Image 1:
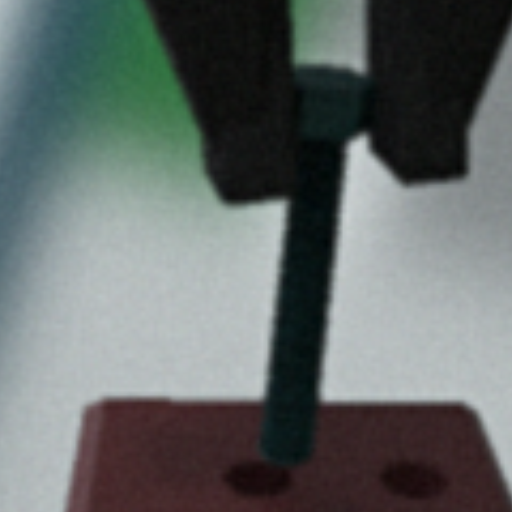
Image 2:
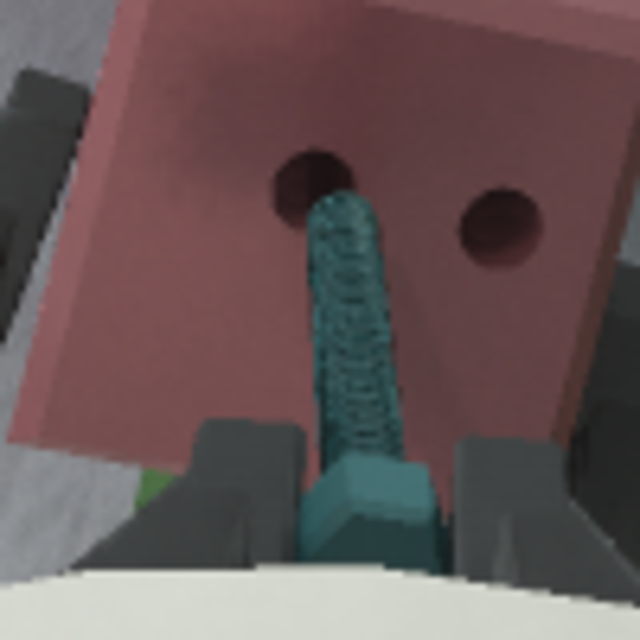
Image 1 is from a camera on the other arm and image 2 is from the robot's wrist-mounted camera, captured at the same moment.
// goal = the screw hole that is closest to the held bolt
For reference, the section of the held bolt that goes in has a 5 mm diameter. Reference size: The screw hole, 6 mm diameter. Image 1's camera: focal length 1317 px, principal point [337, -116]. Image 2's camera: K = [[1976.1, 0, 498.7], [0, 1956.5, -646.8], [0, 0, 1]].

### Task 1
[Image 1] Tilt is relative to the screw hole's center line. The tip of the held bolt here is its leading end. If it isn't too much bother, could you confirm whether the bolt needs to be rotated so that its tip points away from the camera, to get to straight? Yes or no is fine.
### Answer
No
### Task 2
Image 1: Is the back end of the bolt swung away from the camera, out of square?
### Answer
No
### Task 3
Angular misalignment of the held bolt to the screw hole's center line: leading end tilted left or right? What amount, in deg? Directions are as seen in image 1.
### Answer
Left, 3°
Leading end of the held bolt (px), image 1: [285, 451]
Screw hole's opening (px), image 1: [259, 478]
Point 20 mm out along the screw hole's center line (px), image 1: [273, 253]
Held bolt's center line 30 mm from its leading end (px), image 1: [324, 115]
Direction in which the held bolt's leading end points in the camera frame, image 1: [-0.11, 0.98, 0.14]
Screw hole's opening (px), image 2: [313, 191]
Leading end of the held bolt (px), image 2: [342, 224]
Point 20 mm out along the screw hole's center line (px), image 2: [315, 352]
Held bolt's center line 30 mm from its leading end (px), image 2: [369, 533]
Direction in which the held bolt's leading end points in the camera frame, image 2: [-0.13, -0.11, 0.99]
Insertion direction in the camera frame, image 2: [-0.10, -0.05, 0.99]
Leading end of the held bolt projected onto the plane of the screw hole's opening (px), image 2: [341, 205]
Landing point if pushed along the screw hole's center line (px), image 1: [283, 482]
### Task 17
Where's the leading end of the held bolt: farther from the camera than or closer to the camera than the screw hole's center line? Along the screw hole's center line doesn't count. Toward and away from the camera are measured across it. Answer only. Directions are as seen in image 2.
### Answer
Farther
